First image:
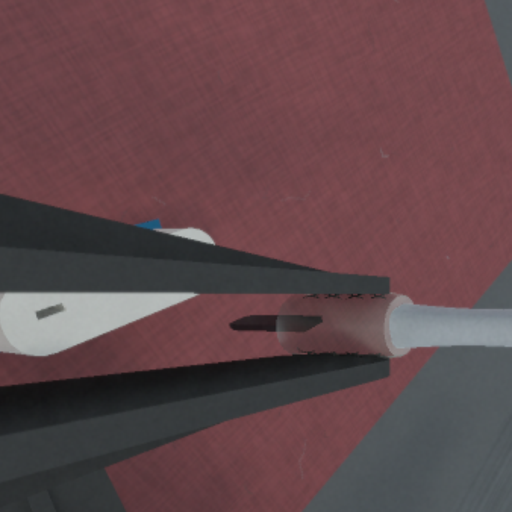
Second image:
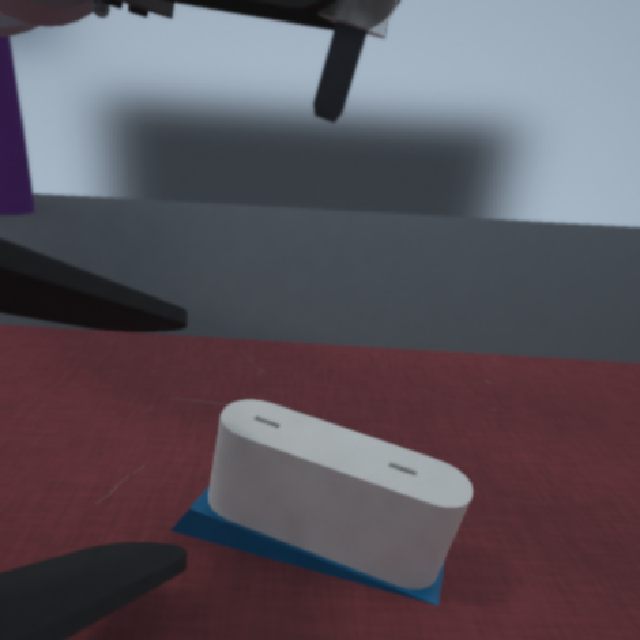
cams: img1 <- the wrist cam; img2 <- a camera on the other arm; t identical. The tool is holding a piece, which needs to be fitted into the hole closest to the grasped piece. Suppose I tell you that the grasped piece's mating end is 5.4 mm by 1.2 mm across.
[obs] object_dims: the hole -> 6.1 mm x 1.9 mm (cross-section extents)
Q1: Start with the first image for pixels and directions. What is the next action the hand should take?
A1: Tilt the piece's back end 2° down in the image and 6° towards the camera, pivoting on its leading end. Twist it 2° counterclockwise, as seen from its back end. Move the piece 1 mm away from the camera. Then slide it straight in.

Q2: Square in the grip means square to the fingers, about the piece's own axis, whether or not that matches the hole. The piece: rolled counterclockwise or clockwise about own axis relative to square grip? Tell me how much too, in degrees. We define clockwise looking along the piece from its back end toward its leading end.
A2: Counterclockwise, 18°
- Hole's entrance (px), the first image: (50, 311)
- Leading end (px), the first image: (236, 322)
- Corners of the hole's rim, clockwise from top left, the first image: (35, 312), (62, 302), (65, 310), (38, 320)
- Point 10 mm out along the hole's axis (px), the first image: (76, 313)
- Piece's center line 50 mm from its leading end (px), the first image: (482, 327)
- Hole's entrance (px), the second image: (267, 421)
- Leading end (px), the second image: (324, 119)
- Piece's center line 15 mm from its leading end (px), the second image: (353, 21)
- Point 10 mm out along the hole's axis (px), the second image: (274, 383)
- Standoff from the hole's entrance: 63 mm
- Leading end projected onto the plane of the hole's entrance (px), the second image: (264, 418)
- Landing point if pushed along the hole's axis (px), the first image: (45, 308)

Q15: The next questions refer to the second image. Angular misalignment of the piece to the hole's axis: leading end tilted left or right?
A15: Left

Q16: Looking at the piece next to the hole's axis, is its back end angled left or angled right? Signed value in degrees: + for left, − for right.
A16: -6
